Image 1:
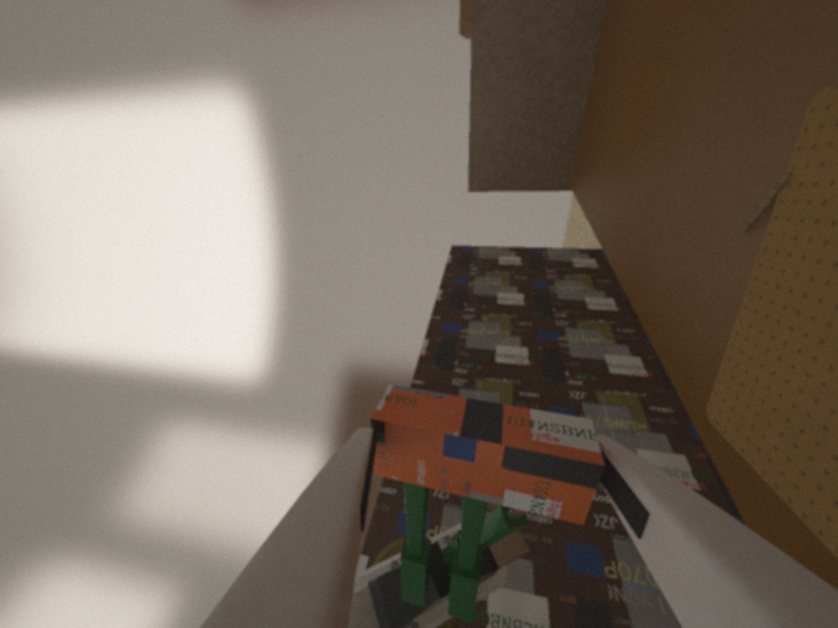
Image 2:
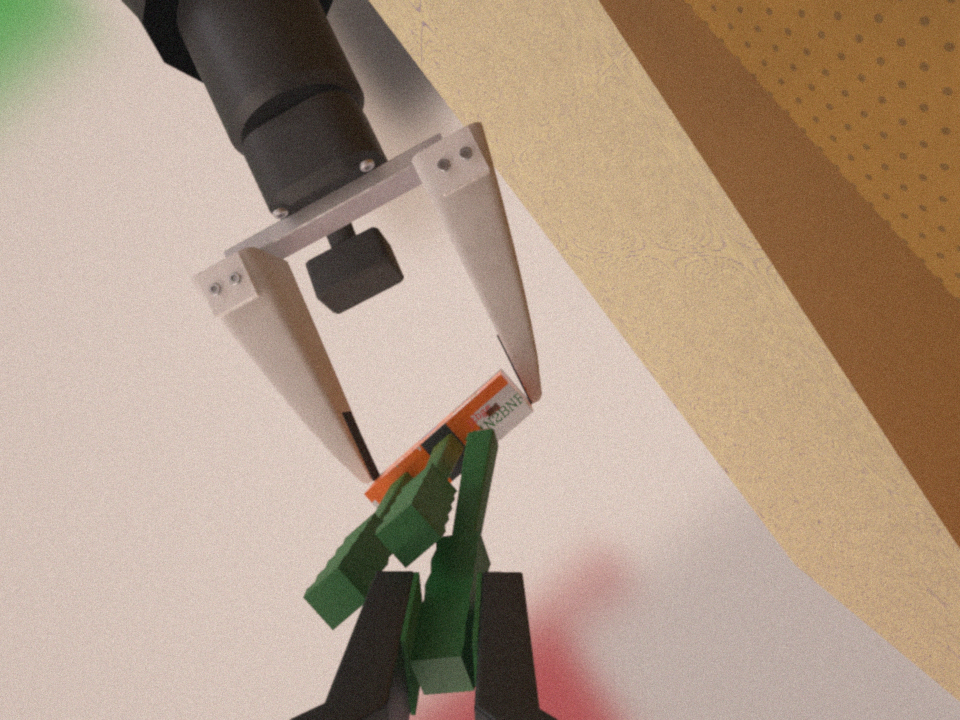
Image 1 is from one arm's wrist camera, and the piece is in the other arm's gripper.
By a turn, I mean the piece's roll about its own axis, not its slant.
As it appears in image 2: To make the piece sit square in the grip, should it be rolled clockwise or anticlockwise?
clockwise
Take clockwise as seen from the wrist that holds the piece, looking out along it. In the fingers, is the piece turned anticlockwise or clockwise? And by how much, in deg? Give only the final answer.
anticlockwise, 12 deg
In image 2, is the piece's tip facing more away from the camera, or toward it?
away
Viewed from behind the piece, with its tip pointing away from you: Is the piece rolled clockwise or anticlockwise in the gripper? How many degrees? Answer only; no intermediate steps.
anticlockwise, 12 deg
